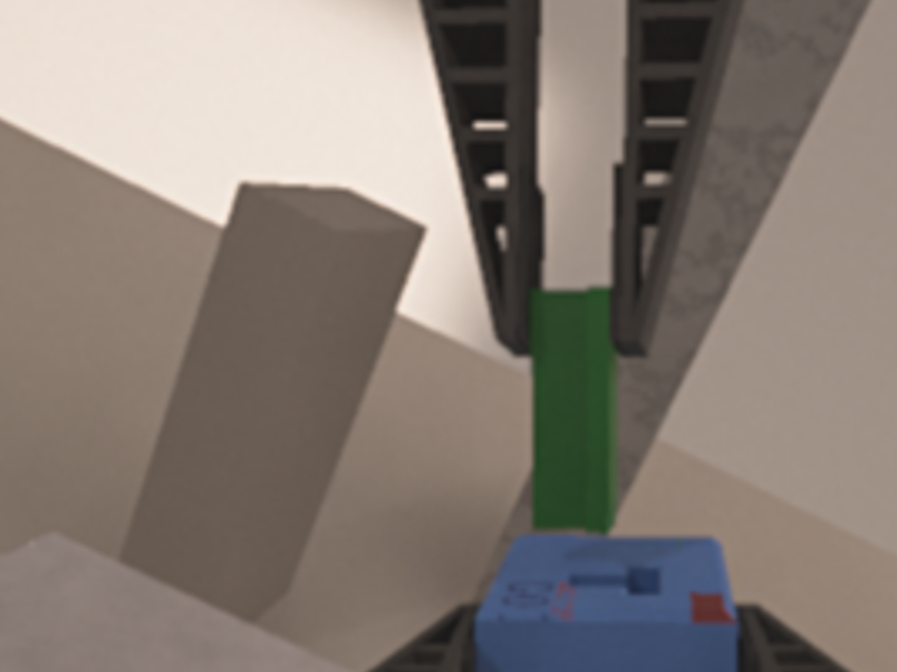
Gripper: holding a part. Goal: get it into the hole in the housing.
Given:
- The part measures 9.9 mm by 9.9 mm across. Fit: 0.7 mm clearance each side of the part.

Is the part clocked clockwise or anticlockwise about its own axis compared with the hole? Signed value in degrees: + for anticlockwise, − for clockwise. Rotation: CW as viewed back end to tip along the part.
-4
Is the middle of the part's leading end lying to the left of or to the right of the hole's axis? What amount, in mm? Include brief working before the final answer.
Tip at (573, 527), hole at (614, 578)
Gap along the axis ≈ 5.0 mm
Pushed straight in, it lands at (574, 565)
Its miss has a component of 39.8 px to the left
Scale that way ≈ 7.92 px/mm
Offset = 39.8 / 7.92 = 5.0 mm
Final answer: 5.0 mm left
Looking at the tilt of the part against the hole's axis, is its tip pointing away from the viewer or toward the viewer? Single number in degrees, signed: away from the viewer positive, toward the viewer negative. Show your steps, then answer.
If it were straight, the part would be seen about 75° from end-on
It's seen about 82° from end-on
Its back end leans 82 - 75 = 7° away from the viewer, so its tip points toward the viewer
Final answer: -7
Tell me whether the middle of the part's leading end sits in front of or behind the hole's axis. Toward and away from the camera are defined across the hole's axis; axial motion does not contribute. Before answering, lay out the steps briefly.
Tip at (573, 527), hole at (614, 578)
Gap along the axis ≈ 5.0 mm
Pushed straight in, it lands at (574, 565)
Its miss has a component of 13.4 px away from the viewer
Scale that way ≈ 2.32 px/mm
Offset = 13.4 / 2.32 = 5.8 mm
Final answer: behind
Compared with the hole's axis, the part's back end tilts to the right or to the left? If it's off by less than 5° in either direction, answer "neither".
neither
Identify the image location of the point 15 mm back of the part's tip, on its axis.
(573, 408)
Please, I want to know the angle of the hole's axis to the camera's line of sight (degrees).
73
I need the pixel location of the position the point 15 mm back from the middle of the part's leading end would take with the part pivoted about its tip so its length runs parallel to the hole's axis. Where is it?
(572, 410)
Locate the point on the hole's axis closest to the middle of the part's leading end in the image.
(614, 539)
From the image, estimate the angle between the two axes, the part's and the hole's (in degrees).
7
